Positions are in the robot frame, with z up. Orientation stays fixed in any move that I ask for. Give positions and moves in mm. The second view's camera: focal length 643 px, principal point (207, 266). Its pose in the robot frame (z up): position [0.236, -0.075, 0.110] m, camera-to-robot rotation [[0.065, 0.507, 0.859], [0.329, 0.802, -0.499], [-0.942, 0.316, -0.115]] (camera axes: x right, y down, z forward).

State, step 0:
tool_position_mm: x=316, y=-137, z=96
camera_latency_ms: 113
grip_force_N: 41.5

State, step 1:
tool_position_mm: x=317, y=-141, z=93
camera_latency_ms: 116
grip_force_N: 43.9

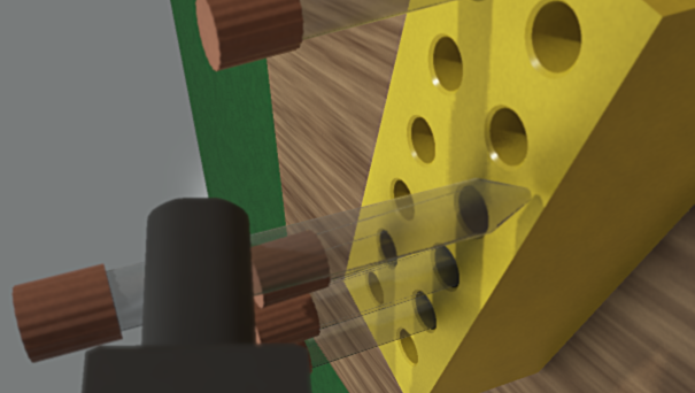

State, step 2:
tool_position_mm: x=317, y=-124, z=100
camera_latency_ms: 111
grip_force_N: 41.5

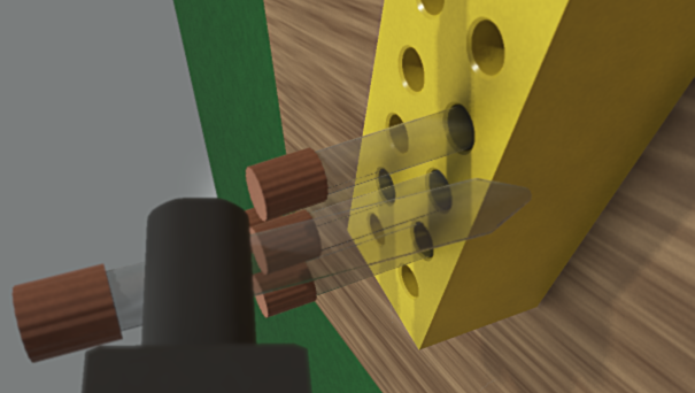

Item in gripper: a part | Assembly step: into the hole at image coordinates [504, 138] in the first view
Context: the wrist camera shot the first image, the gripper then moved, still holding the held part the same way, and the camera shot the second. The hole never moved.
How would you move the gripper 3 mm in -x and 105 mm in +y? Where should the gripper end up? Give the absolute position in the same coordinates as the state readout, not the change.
x=314, y=-19, z=100
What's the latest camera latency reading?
111 ms
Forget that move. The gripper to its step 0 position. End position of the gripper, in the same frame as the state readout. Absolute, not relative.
x=316, y=-137, z=96
